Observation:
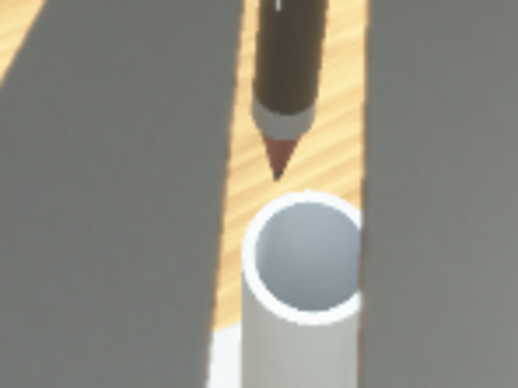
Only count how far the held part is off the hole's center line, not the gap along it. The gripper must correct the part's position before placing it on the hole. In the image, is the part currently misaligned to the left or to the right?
To the left
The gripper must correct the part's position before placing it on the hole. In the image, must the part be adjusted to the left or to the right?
To the right
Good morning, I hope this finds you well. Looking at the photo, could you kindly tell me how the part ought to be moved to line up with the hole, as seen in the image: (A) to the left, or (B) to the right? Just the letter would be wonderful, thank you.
B
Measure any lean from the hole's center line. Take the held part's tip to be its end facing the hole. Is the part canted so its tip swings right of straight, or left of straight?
Left
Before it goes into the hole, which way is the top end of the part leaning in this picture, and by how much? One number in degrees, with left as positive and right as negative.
-2°
